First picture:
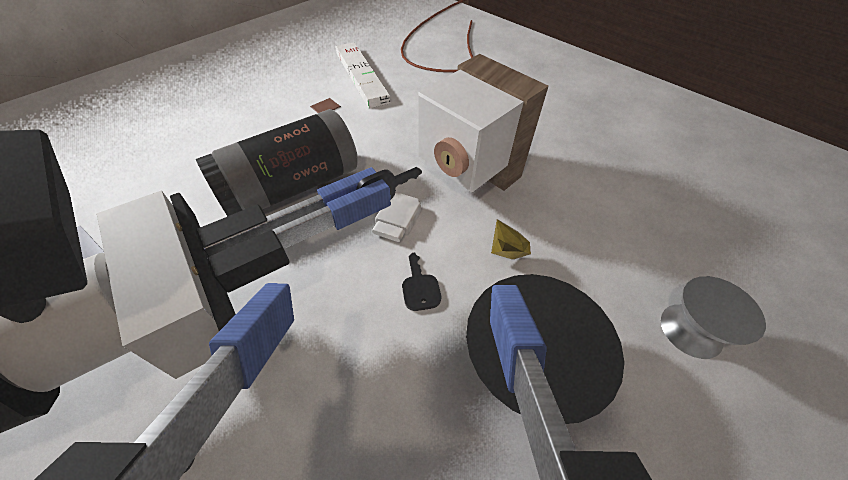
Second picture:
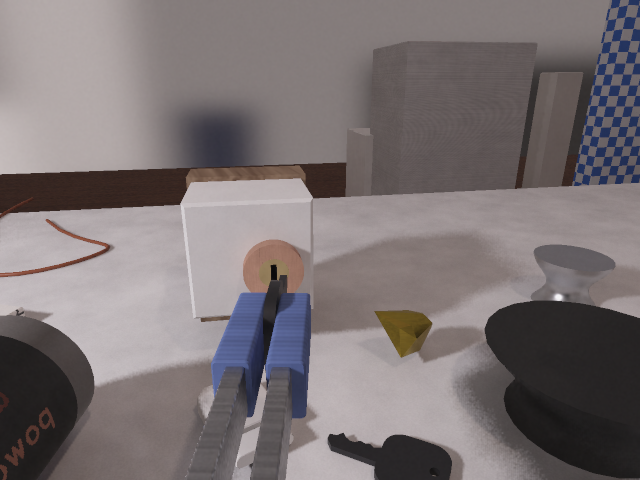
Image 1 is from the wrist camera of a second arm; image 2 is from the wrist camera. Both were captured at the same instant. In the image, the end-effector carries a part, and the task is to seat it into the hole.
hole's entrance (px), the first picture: [447, 159]
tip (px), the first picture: [420, 171]
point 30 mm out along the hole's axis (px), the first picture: [420, 178]
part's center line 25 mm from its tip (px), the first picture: [390, 184]
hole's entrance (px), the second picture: [273, 273]
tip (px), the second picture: [284, 281]
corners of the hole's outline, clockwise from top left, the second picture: [270, 264], [276, 264], [277, 281], [271, 281]
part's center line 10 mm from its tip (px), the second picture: [282, 292]
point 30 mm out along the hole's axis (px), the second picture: [279, 301]
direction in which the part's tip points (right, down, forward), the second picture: [0.02, -0.33, 0.94]
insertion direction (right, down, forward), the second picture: [-0.16, -0.34, 0.93]
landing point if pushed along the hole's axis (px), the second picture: [278, 254]
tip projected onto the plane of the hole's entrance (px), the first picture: [451, 150]
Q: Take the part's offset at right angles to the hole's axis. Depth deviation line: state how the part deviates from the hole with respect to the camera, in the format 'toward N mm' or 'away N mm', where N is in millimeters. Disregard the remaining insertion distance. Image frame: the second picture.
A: toward 9.4 mm
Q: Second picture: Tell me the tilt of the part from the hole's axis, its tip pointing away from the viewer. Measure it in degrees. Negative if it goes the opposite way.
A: 2
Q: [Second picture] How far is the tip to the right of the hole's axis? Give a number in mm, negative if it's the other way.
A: 3.8
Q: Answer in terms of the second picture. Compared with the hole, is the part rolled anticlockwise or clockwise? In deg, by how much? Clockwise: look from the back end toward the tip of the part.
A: 0 deg
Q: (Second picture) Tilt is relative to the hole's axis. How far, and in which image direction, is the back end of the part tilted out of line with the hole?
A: 10° to the left
